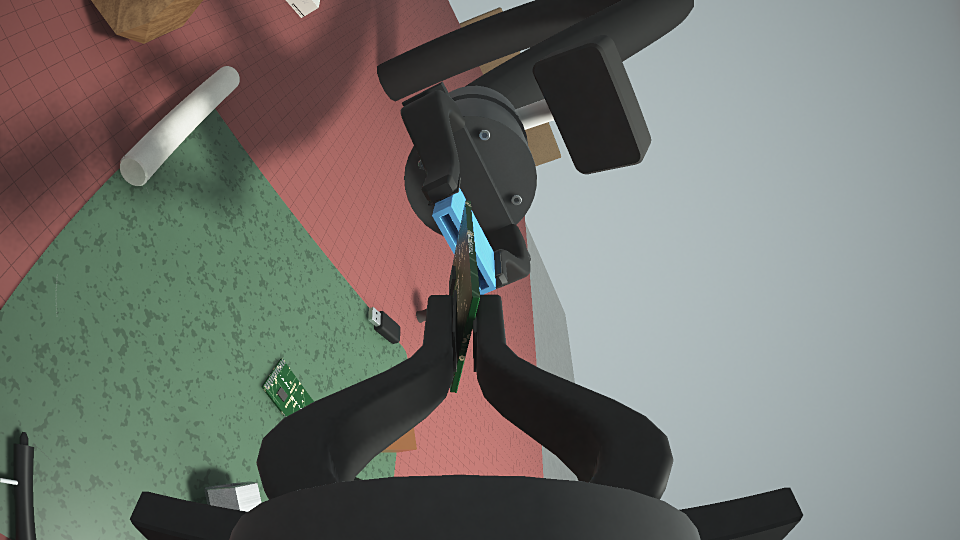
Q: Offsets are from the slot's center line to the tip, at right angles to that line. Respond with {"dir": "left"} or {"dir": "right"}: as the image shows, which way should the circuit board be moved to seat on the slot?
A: {"dir": "right"}
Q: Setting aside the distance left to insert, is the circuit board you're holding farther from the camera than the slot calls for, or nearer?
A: Nearer
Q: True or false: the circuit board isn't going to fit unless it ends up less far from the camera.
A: False
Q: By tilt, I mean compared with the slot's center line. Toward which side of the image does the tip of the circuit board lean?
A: Left
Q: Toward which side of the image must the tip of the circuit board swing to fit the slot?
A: Right
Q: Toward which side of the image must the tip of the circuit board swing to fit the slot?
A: Right
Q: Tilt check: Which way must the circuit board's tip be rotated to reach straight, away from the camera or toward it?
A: The tip must be rotated 2.3° away from the camera.
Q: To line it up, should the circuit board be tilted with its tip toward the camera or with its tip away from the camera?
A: Tilt it 2.3° with its tip away from the camera.
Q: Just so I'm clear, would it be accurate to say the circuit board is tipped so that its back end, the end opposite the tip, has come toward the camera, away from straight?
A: No
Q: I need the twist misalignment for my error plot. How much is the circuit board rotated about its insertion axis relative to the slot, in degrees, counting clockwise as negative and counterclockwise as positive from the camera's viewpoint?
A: -37.2°
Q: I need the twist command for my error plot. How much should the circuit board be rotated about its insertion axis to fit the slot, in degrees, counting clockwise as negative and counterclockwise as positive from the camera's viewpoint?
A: 37.2°
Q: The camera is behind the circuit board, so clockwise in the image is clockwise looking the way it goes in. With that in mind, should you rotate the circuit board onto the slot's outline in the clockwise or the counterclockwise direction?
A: Rotate it in the counterclockwise direction.
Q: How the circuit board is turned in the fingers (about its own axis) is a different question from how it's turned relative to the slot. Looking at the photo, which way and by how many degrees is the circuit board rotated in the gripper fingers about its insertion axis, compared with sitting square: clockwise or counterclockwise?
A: clockwise, 11.0°
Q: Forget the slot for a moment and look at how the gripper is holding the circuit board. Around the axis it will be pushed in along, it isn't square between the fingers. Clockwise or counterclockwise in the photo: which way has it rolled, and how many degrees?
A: clockwise, 11.0 degrees
